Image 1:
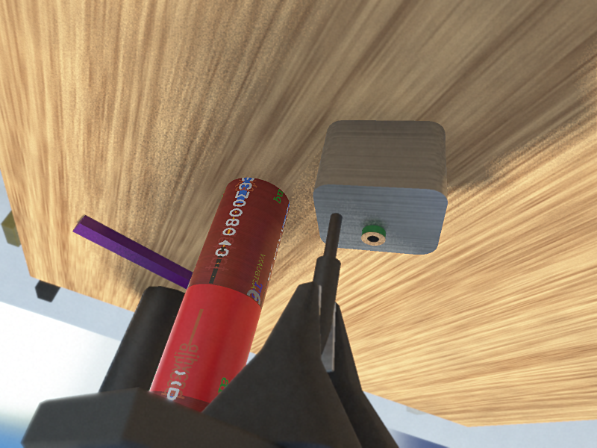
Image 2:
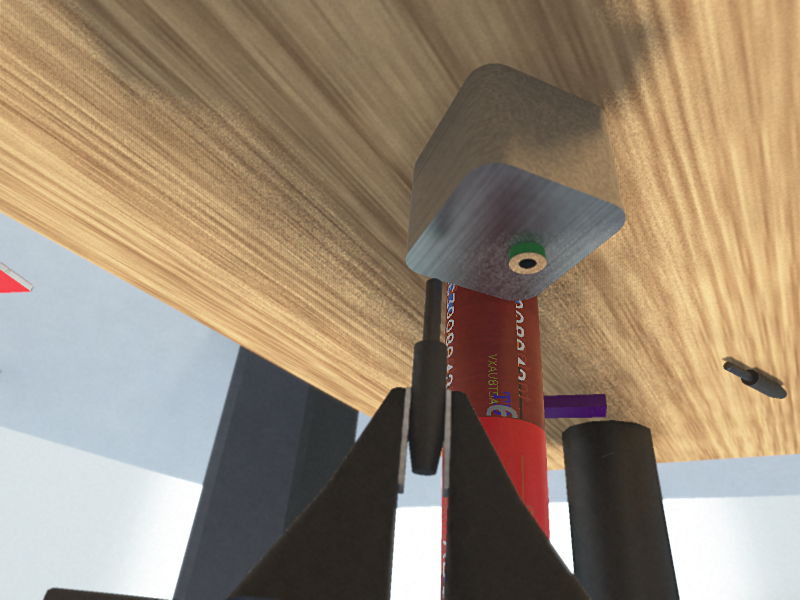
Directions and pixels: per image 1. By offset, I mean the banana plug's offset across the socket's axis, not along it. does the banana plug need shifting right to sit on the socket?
yes
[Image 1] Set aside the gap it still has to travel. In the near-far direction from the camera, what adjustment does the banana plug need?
Move it farther from the camera.
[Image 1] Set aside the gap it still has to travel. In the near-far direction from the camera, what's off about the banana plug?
It's too near the camera.
